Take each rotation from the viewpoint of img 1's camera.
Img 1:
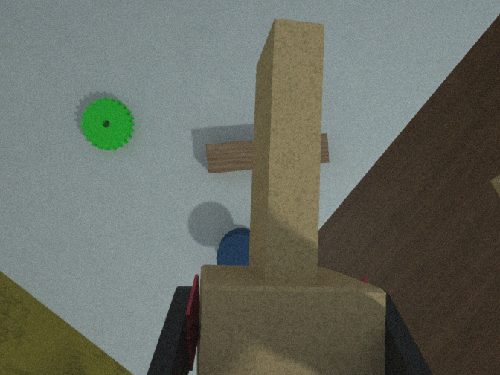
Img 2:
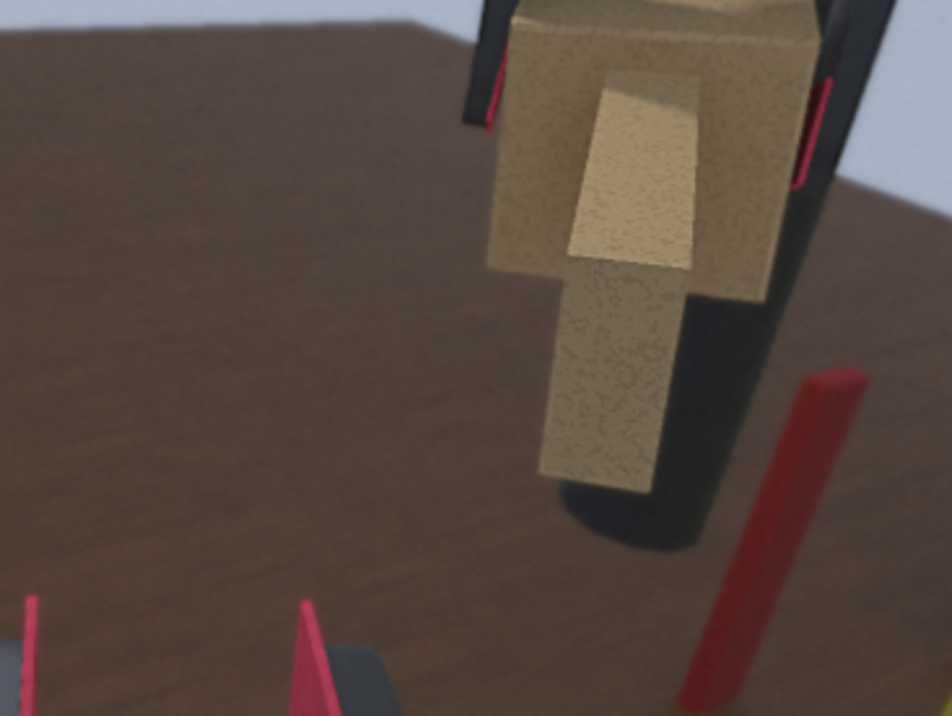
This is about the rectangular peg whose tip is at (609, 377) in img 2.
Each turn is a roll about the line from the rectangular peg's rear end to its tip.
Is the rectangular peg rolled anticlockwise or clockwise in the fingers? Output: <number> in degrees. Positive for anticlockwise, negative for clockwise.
-7.9
